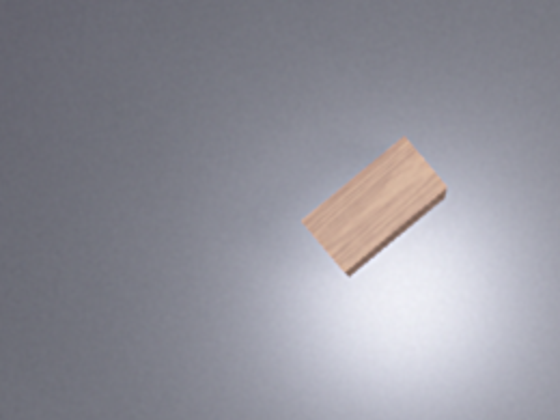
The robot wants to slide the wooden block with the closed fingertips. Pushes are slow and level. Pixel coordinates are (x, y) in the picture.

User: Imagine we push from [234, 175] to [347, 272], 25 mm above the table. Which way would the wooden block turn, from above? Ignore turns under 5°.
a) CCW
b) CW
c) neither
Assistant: a
